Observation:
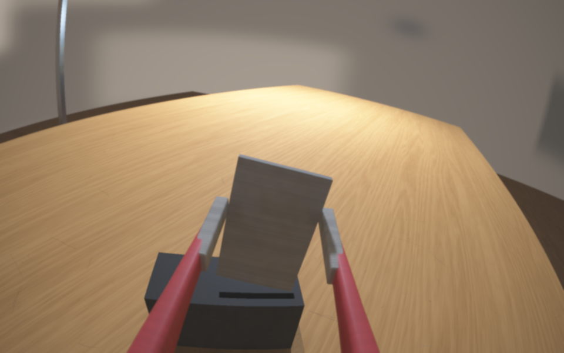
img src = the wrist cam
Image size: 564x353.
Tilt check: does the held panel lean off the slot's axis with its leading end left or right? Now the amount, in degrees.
Left, 7°

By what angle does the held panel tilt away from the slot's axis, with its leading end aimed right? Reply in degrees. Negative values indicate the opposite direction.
-7

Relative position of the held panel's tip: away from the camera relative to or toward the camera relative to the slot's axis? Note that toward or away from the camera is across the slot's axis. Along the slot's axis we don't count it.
Away

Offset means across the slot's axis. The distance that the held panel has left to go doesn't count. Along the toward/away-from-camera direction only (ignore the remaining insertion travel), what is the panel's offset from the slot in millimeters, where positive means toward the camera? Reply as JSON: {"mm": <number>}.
{"mm": -2.7}

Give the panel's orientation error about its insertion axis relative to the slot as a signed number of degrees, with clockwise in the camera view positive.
9°

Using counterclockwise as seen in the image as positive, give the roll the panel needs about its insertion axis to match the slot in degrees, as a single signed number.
9

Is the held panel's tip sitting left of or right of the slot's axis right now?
Left

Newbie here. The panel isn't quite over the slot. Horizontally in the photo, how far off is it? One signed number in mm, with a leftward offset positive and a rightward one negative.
+2.7 mm

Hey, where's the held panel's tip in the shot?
[254, 281]

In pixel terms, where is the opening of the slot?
[257, 295]

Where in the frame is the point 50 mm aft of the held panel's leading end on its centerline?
[274, 210]

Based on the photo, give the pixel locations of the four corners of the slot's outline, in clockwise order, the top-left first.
[219, 291], [293, 292], [294, 298], [218, 297]

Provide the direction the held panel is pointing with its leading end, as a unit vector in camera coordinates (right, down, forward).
[-0.25, 0.90, 0.37]

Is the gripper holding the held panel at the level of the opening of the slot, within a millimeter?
No

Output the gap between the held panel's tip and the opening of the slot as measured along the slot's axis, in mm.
9.4 mm

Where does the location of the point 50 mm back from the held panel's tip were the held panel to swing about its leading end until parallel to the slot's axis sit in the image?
[261, 211]

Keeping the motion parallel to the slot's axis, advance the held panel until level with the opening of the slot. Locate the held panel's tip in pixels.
[252, 292]

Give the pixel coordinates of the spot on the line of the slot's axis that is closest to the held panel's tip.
[258, 285]

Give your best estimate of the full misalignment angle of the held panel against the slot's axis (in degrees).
7°
